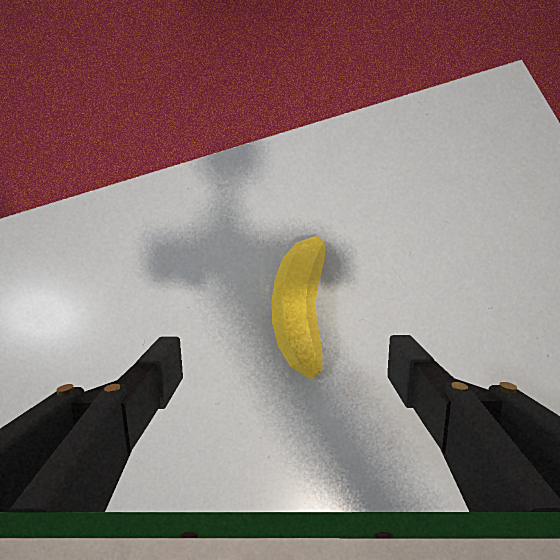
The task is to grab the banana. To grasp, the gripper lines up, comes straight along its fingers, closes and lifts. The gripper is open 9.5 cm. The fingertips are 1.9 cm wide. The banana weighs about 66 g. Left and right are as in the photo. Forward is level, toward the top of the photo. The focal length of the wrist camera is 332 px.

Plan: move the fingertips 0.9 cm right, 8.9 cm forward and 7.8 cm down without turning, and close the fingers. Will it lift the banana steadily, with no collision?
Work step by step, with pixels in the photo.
Open fingertips: [233, 234] and [360, 233]
Their height above the table: 4.0 cm
Way in: clear.
Between the pads: nothing. They close 1.3 cm short of it.
Answer: No.

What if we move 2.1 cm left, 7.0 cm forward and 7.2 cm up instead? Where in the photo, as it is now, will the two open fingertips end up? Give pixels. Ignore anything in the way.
[54, 118] and [375, 113]

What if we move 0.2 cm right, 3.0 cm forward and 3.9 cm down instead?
[207, 306] and [367, 305]

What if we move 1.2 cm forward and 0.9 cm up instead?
[177, 331] and [392, 329]

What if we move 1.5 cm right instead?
[215, 358] and [421, 356]
